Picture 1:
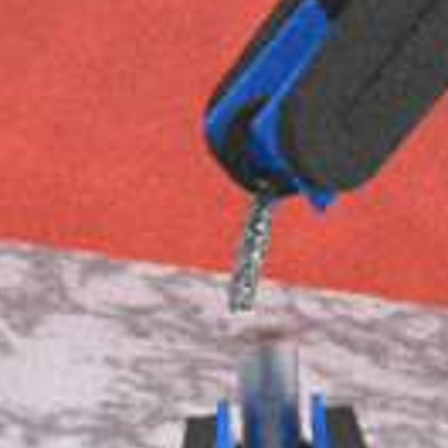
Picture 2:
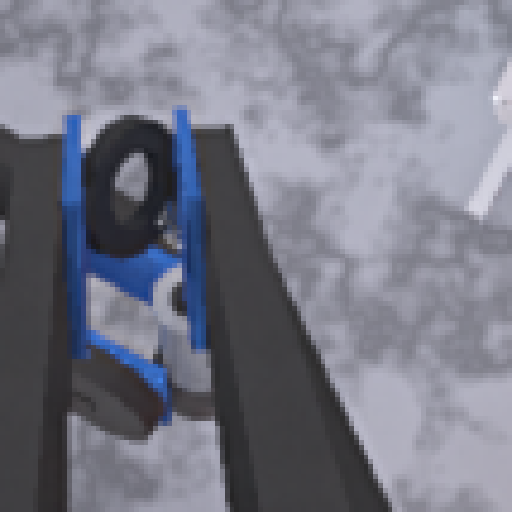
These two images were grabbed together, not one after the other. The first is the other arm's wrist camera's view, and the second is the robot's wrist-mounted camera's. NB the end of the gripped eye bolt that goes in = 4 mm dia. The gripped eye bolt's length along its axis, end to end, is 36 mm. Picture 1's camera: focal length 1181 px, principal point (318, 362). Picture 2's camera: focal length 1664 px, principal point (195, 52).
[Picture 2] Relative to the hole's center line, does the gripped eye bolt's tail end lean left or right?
Left
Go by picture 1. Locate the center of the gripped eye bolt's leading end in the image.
(238, 307)
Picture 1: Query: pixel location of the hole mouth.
(265, 335)
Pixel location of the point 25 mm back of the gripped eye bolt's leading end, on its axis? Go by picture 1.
(271, 164)
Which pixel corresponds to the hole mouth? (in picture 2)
(190, 298)
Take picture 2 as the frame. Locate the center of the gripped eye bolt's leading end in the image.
(251, 285)
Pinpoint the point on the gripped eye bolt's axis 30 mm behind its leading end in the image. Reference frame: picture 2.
(120, 179)
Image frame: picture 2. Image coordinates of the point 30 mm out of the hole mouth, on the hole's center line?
(171, 168)
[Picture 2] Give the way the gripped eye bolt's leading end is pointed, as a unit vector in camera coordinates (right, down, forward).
[0.48, 0.47, 0.74]
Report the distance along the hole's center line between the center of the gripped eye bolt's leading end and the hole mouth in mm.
3 mm
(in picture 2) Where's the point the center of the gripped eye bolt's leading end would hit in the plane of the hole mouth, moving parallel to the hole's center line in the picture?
(252, 295)
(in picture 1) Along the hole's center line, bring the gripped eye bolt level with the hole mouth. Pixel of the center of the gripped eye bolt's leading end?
(239, 323)
